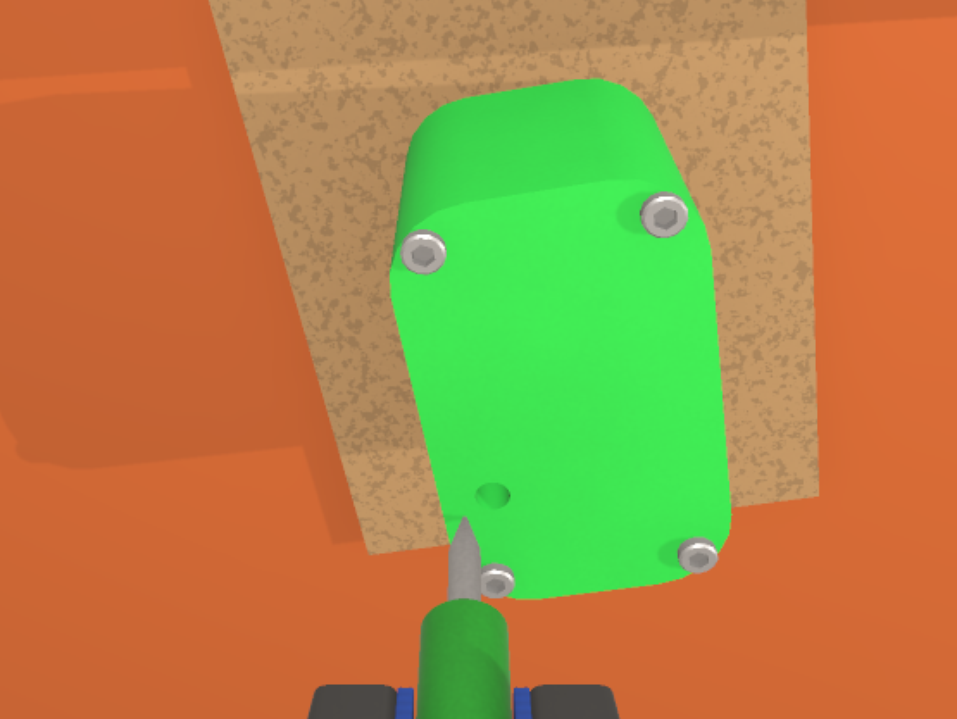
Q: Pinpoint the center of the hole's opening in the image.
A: x=492, y=496
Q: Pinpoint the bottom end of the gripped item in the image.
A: x=464, y=517
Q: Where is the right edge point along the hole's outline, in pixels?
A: x=510, y=495
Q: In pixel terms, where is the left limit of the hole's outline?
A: x=475, y=496
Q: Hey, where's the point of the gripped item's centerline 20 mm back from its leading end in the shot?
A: x=464, y=628
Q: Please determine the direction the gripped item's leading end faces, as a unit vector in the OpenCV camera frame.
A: [0.00, -0.44, 0.90]
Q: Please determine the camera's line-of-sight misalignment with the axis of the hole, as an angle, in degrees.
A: 41
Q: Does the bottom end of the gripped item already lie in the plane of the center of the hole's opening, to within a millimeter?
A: Yes
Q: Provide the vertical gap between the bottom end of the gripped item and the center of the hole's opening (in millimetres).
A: 0.2
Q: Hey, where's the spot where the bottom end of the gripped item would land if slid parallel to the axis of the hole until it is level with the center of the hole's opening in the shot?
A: x=464, y=517
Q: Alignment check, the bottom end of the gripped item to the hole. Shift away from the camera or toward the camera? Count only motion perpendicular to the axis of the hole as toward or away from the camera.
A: Toward
